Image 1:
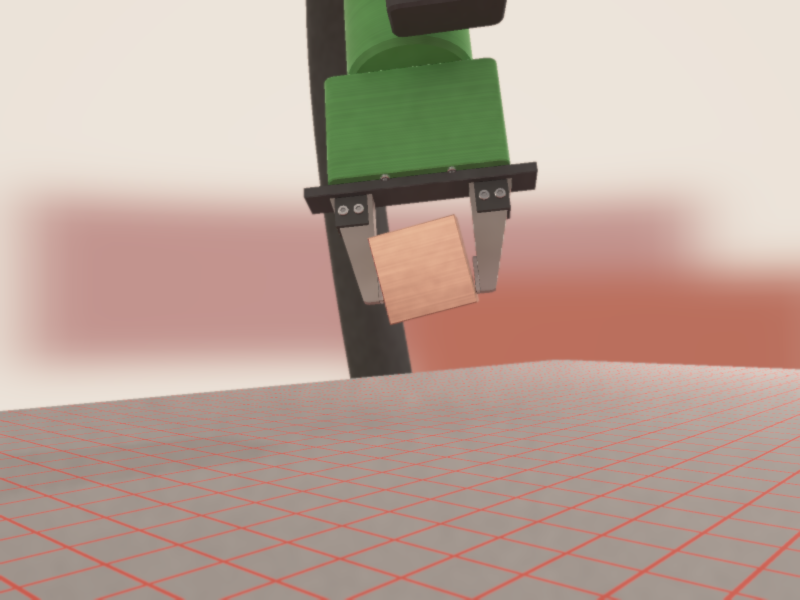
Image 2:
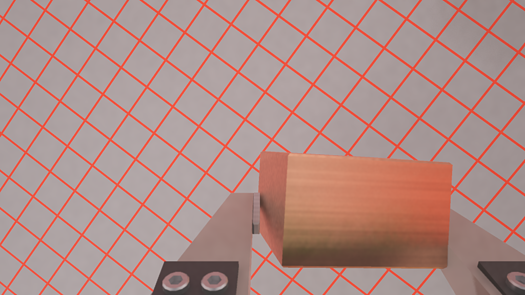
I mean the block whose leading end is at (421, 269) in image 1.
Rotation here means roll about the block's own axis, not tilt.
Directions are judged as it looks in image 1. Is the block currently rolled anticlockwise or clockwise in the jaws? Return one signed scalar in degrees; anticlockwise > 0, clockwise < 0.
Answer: 9
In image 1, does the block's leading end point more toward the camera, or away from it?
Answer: toward
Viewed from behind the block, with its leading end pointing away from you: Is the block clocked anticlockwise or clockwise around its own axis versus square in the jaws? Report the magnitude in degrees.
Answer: 9° clockwise
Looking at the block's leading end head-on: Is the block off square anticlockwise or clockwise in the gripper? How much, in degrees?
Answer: 9° anticlockwise
